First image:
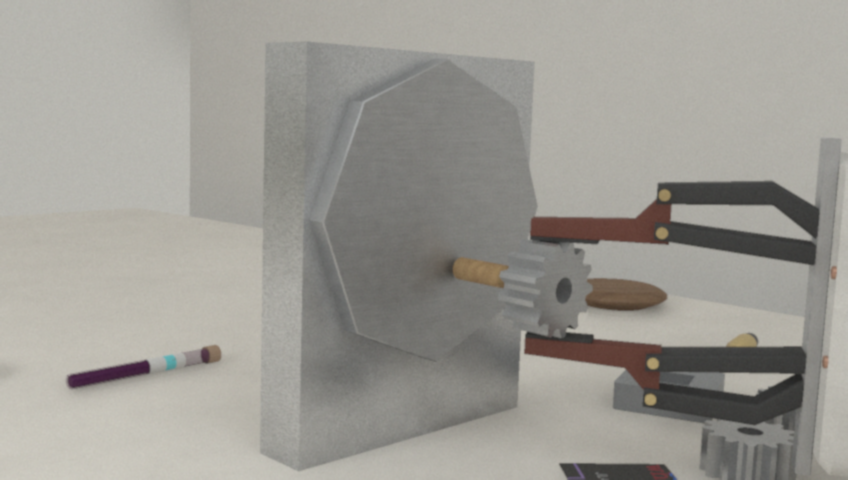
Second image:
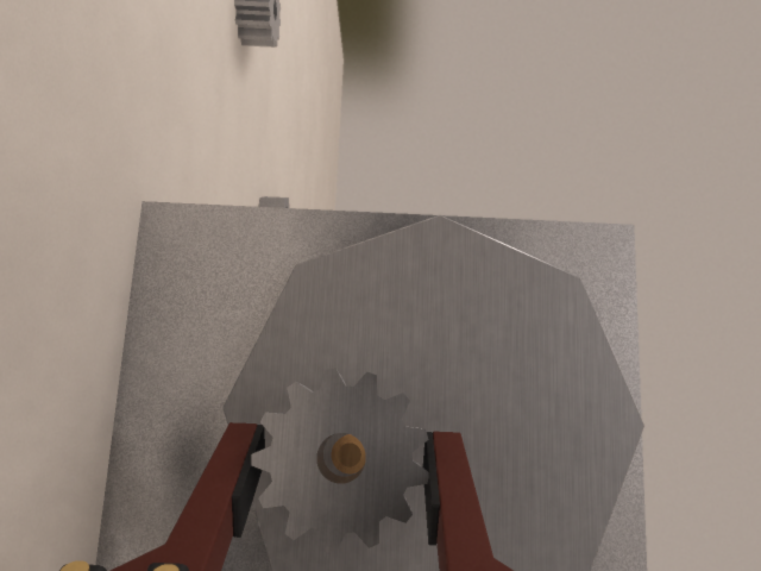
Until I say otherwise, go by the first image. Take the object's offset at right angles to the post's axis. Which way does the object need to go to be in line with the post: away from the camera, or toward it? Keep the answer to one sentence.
It needs to go away from the camera.

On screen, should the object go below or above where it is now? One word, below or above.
above
